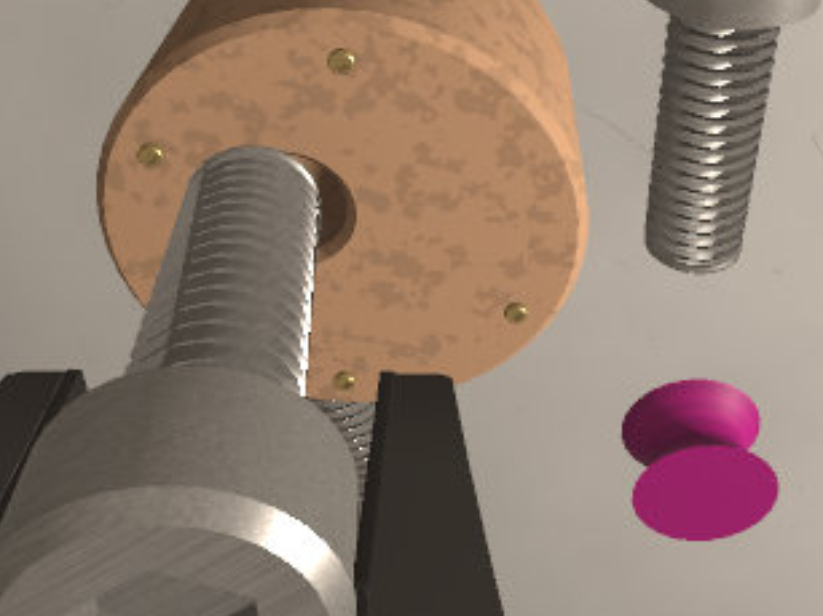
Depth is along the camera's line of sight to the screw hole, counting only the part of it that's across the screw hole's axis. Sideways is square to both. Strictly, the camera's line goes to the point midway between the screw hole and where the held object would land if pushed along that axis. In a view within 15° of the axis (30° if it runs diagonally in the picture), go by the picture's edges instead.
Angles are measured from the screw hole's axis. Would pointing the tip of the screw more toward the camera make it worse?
No
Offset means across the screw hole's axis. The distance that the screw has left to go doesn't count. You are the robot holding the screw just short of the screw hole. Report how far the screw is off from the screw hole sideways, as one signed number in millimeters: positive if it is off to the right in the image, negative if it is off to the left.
-4.8 mm
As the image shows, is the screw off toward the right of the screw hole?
No
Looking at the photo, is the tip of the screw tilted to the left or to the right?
To the left.
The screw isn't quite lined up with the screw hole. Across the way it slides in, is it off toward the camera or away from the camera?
toward
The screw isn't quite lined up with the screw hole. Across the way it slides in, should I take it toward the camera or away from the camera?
away
